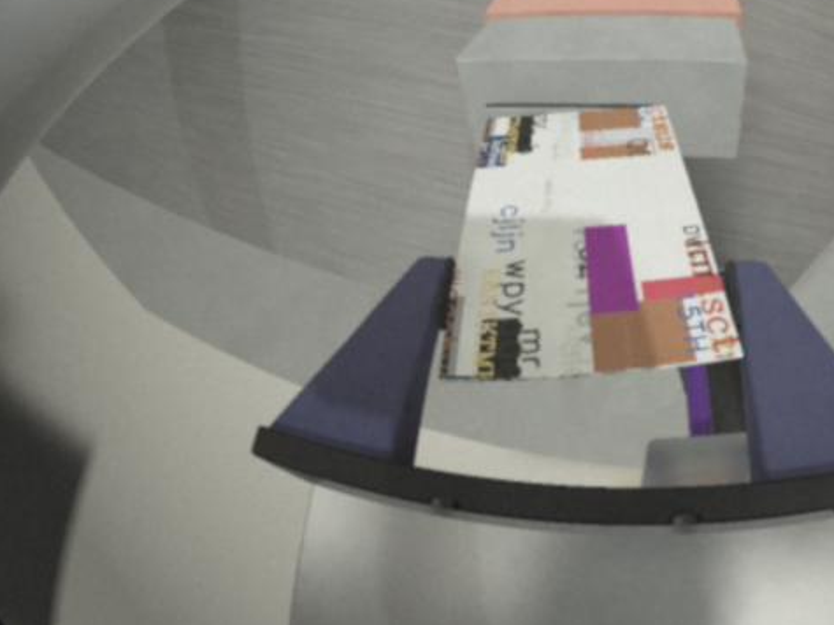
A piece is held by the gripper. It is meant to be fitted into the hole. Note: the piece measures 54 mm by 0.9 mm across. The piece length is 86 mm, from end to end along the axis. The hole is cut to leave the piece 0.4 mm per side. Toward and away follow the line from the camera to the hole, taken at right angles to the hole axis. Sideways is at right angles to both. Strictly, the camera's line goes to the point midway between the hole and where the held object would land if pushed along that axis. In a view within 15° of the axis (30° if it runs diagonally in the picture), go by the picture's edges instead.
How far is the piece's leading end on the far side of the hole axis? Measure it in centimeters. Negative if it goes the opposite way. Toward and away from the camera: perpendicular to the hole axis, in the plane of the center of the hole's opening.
-0.39
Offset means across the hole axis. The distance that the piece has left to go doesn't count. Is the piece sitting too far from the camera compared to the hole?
No
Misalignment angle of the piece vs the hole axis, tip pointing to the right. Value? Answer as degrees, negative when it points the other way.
-10
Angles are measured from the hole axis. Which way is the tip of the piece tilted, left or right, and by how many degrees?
Left, 10 degrees
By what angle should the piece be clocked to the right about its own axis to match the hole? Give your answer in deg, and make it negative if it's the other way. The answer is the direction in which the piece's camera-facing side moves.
-1
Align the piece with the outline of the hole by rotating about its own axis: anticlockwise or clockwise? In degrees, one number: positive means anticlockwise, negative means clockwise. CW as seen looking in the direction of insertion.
1
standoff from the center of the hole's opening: 0.76 cm
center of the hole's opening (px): (566, 106)
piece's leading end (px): (575, 112)
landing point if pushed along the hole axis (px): (579, 100)
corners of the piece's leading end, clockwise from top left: (492, 118), (659, 105), (659, 108), (492, 121)
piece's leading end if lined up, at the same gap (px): (561, 119)
